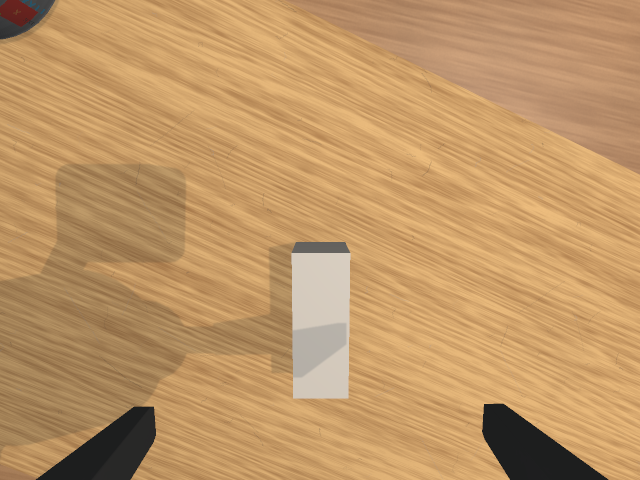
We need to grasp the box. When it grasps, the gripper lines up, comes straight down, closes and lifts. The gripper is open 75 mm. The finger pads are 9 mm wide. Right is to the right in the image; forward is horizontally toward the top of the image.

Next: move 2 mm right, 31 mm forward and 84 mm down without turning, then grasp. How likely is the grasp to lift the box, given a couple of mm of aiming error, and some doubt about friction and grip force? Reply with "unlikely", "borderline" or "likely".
borderline
